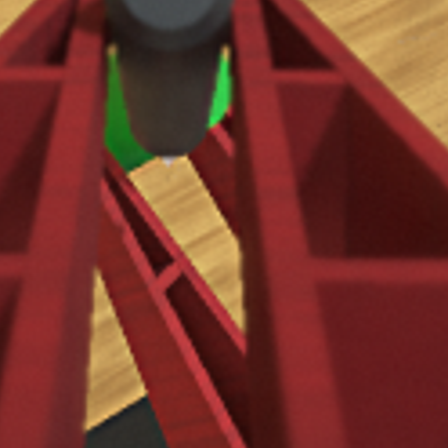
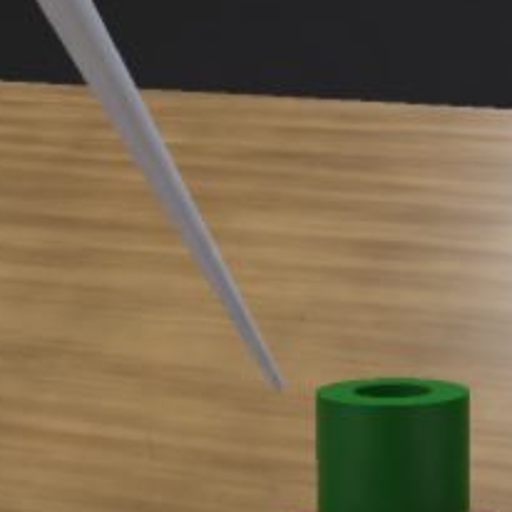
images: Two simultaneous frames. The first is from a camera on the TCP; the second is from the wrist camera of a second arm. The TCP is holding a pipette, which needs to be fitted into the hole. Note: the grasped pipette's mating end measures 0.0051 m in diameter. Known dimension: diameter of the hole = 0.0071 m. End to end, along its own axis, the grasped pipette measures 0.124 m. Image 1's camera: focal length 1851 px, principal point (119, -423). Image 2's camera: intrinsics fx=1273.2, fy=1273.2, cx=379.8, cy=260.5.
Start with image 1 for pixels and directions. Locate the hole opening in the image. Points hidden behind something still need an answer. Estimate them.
(182, 75)
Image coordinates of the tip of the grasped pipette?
(168, 160)
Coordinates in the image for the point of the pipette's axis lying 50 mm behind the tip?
(168, 116)
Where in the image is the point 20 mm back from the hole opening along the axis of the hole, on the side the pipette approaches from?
(267, 23)
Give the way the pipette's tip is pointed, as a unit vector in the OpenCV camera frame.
[0.02, 0.37, 0.93]
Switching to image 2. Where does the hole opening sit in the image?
(392, 390)
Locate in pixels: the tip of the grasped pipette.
(280, 388)
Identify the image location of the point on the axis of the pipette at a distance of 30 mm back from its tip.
(110, 83)
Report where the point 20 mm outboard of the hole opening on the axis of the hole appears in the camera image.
(390, 164)
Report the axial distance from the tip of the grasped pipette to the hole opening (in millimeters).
1 mm
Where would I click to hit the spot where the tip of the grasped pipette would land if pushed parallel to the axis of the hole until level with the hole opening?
(280, 405)
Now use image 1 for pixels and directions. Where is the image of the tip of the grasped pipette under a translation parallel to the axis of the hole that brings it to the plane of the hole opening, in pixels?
(162, 163)
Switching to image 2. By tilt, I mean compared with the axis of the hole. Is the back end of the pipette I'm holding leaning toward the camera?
No.
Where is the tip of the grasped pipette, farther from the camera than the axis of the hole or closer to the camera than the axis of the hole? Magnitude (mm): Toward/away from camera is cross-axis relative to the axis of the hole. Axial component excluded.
closer, 6 mm
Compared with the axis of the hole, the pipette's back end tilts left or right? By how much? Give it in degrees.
left, 29°
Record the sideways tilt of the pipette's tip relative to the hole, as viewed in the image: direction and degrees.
Right, 29°
